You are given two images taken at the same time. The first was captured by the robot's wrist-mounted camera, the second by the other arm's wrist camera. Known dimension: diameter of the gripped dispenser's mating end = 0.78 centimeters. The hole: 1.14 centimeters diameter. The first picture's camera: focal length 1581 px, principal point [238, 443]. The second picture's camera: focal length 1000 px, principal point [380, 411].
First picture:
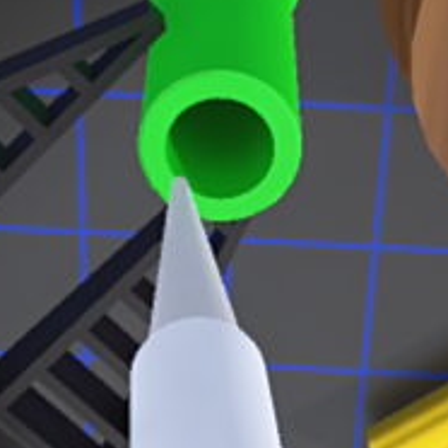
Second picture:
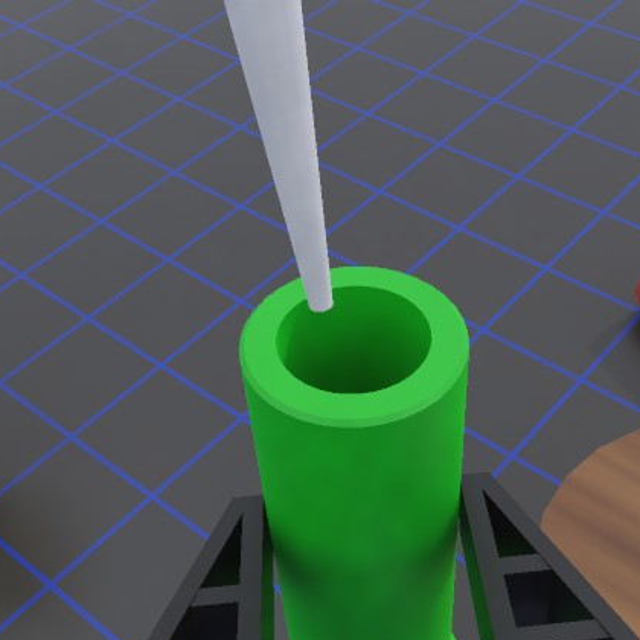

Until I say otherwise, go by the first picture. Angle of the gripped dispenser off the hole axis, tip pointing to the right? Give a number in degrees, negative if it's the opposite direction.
-3
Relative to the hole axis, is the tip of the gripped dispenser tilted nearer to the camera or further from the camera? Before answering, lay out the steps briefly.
If it were straight, the gripped dispenser would be seen about 27° from end-on
It's seen about 16° from end-on
Its tail end leans 27 - 16 = 11° nearer to the camera, so its tip points further from the camera
Answer: Further
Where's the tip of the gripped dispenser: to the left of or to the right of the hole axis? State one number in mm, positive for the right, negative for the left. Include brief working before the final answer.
Tip at [179, 184], hole at [219, 149]
Gap along the axis ≈ 6.4 mm
Pushed straight in, it lands at [181, 156]
Its miss has a component of 38.1 px to the left
Scale that way ≈ 9.65 px/mm
Offset = 38.1 / 9.65 = 3.9 mm
Answer: -3.9
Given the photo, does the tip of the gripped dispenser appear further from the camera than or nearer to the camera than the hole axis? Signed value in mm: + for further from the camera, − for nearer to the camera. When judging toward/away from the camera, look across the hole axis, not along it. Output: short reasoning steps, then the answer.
The first picture: tip at [179, 184], hole at [219, 149]
The second picture: tip at [321, 305], hole at [353, 337]
Let g be the gap along the axis, d the offset away from the first picture's camera, and s the offset to the right in the first picture
s ≈ -3.9 mm
In the first picture it looks 3.6 mm out along the axis: 0.43 g + 0.9 d + 0.03 s = 3.6
In the second picture it looks 2.2 mm out along the axis: 0.72 g - 0.48 d + 0.5 s = 2.2
Solving: g = 6.5 mm, d = 1.0 mm
Answer: 1.0
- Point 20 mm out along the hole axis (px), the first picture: [217, 243]
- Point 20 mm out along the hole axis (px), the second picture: [339, 88]
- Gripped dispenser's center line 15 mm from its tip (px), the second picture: [278, 83]
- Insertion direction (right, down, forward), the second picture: [0.02, 0.67, 0.74]
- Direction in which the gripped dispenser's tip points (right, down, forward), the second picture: [0.12, 0.77, 0.62]
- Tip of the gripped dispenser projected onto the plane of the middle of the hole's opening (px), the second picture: [327, 373]
